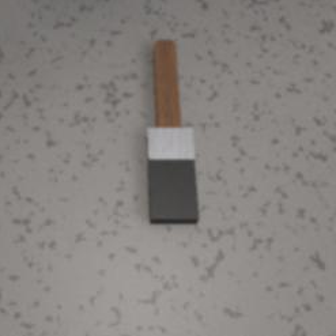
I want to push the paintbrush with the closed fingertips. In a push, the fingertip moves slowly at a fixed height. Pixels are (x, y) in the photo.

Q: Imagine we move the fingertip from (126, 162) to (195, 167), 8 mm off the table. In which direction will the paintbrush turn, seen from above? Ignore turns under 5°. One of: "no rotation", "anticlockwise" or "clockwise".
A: anticlockwise
